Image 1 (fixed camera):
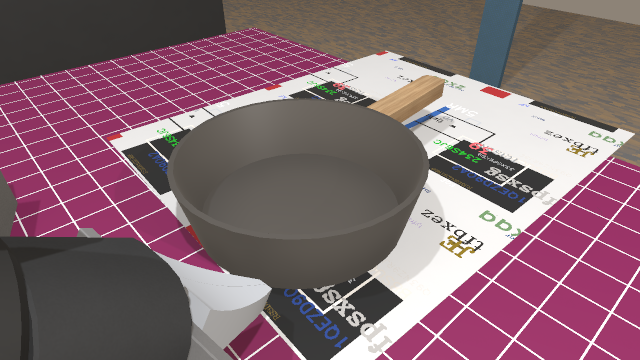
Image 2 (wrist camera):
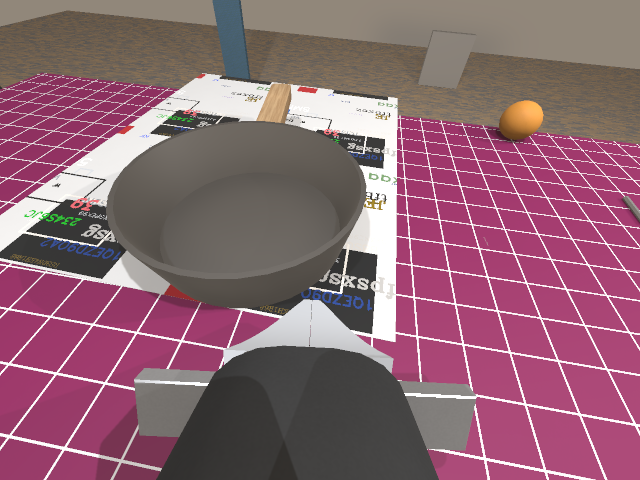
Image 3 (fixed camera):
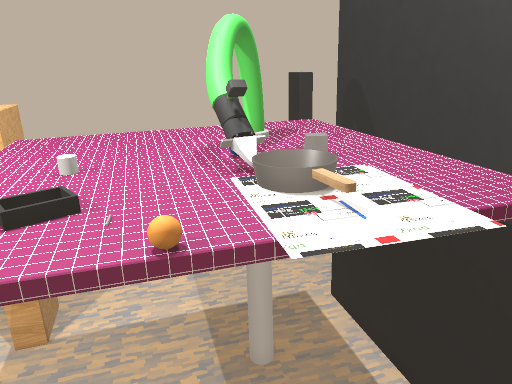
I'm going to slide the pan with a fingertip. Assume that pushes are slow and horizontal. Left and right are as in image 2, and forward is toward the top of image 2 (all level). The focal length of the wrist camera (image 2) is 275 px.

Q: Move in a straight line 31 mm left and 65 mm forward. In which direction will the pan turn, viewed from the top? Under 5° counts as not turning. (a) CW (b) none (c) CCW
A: b
